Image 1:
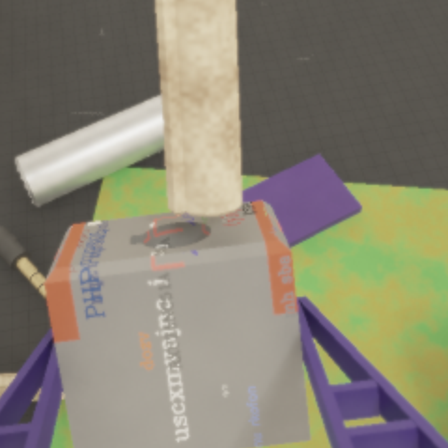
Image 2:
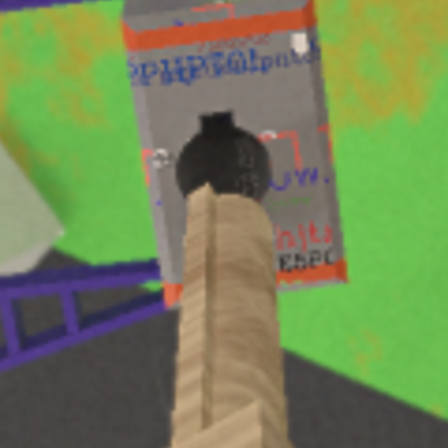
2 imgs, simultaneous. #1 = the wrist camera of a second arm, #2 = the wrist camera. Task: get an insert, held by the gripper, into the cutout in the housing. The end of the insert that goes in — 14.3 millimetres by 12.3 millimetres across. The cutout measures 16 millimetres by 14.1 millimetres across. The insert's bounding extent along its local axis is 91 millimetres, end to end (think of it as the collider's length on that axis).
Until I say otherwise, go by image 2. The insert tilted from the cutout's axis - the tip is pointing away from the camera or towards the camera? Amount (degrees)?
towards, 4°

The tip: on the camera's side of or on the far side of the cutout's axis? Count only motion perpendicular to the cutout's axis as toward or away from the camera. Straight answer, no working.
far side

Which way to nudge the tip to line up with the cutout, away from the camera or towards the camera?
towards

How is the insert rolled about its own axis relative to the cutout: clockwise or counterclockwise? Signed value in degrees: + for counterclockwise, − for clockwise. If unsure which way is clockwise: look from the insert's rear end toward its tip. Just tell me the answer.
24

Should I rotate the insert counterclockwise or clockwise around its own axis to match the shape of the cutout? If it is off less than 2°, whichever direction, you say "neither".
clockwise

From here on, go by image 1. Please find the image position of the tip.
(210, 206)

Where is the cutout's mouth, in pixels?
(175, 234)

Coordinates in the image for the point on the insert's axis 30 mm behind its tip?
(203, 51)

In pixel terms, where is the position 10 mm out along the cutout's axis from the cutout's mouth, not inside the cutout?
(168, 185)

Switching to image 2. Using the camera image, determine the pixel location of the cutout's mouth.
(224, 171)

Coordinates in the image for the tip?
(229, 231)

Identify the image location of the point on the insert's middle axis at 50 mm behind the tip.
(230, 425)

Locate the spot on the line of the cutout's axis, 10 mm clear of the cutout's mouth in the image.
(225, 194)

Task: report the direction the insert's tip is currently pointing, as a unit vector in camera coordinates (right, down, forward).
[-0.03, -0.34, 0.94]

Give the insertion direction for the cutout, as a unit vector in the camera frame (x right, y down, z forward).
[-0.05, -0.26, 0.96]

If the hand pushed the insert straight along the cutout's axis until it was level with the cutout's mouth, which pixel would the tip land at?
(228, 219)

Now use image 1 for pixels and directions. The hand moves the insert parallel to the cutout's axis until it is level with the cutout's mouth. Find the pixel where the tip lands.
(213, 230)

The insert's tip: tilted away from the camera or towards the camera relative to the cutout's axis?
away

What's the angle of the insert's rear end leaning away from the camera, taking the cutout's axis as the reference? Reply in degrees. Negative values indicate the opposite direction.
-2
